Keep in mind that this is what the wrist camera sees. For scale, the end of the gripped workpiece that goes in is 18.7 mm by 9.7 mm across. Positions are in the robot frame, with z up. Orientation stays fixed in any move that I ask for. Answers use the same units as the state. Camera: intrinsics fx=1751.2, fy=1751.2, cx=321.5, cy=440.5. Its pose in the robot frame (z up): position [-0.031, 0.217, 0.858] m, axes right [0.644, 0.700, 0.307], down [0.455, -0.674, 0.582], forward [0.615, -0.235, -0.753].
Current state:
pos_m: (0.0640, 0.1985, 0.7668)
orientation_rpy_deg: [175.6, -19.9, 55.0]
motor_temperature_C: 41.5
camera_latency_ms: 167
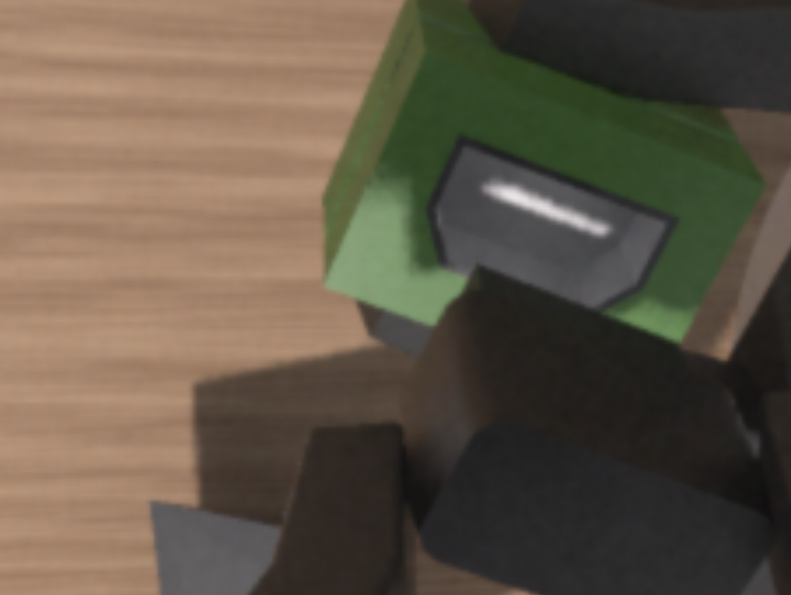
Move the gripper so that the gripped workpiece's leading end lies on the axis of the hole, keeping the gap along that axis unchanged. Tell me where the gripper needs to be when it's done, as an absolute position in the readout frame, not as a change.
(0.0602, 0.2024, 0.7661)

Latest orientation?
[175.6, -19.9, 55.0]
